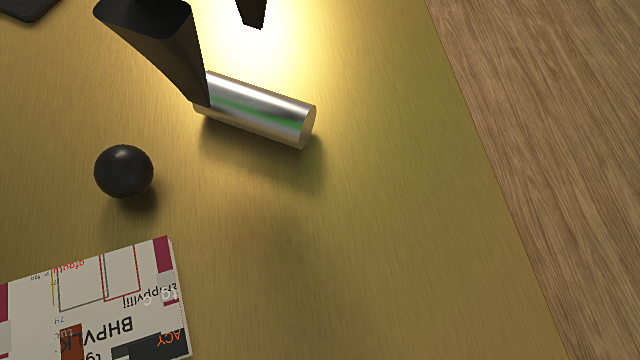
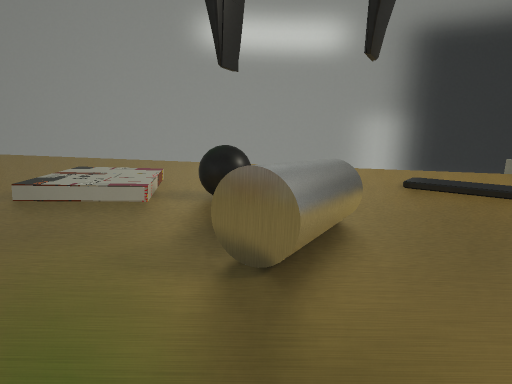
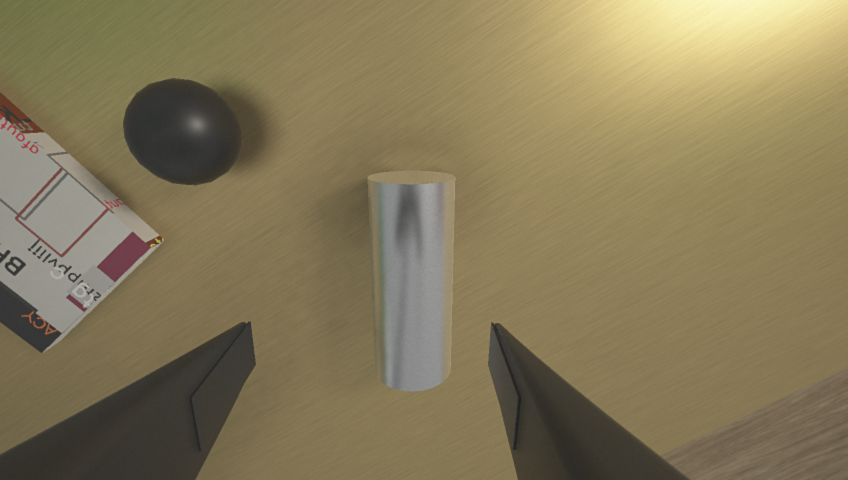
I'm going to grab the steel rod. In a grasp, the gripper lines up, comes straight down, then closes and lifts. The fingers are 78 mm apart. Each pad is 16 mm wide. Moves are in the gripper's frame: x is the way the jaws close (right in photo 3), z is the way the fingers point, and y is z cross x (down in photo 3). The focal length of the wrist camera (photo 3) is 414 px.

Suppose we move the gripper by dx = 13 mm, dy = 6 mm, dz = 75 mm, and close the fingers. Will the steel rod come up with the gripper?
Yes.

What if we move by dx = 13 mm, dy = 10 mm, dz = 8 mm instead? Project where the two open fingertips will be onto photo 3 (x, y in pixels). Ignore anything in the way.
(302, 355) and (520, 356)

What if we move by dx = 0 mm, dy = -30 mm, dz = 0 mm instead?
(243, 257) and (495, 259)

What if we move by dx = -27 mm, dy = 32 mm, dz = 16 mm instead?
(206, 392) and (407, 392)

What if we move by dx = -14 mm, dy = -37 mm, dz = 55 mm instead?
(258, 199) and (439, 201)
